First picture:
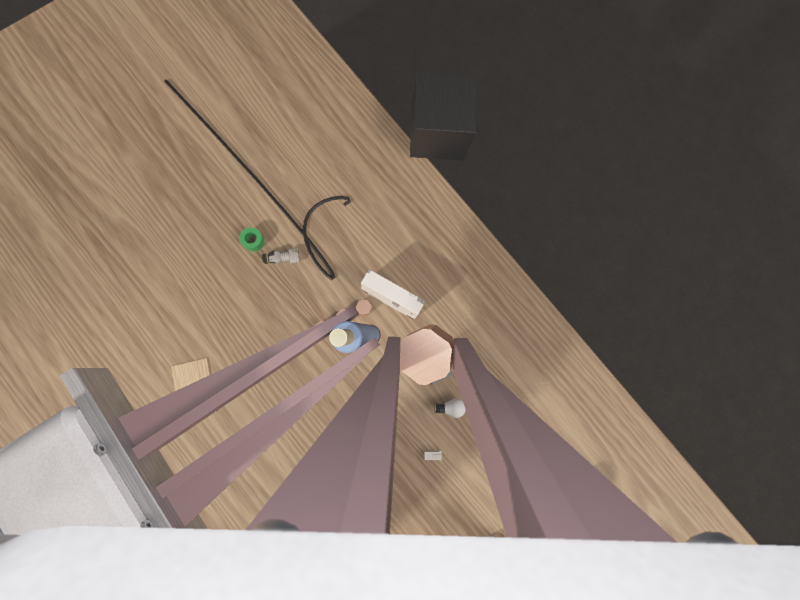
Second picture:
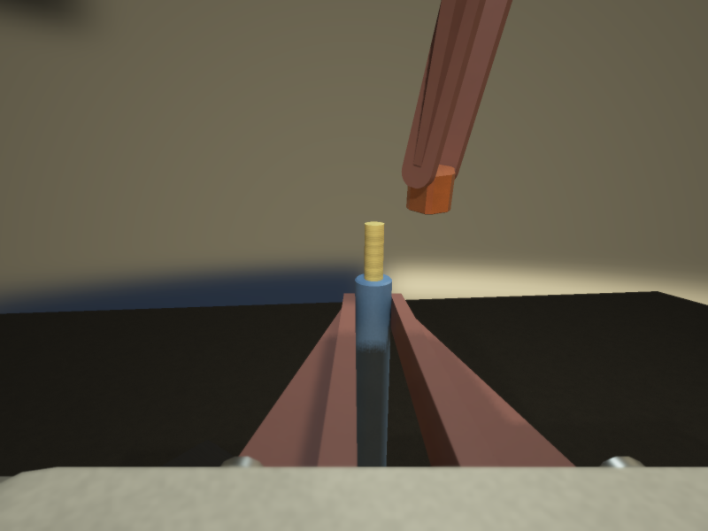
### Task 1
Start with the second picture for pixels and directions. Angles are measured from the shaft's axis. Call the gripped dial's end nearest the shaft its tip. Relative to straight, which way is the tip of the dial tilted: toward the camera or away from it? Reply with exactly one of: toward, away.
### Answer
away

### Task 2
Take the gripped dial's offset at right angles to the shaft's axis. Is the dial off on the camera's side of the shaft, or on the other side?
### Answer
the other side

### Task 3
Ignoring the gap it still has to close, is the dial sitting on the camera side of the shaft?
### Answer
No

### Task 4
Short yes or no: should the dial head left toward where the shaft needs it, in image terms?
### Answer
Yes
